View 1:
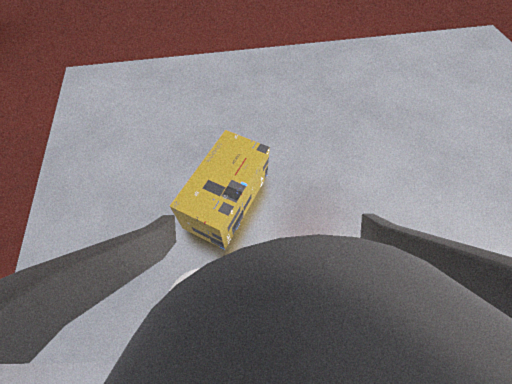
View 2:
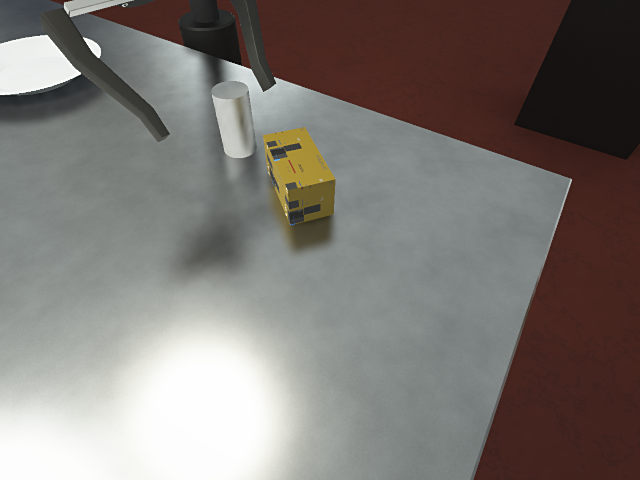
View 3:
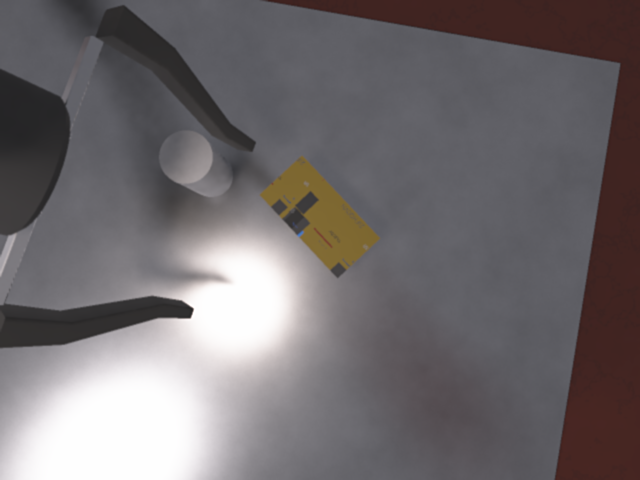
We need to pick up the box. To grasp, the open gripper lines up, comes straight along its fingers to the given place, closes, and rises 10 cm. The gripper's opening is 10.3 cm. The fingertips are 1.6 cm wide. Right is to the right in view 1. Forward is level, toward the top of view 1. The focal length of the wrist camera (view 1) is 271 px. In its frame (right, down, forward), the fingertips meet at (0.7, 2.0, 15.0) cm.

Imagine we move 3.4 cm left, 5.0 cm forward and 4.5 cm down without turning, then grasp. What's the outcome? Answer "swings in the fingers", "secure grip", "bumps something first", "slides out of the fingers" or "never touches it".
secure grip

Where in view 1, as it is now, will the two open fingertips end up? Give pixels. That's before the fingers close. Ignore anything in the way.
(155, 191) and (286, 190)

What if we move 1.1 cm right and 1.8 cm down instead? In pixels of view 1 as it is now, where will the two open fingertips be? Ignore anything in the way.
(200, 240) and (367, 238)

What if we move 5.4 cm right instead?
(274, 229) and (457, 228)
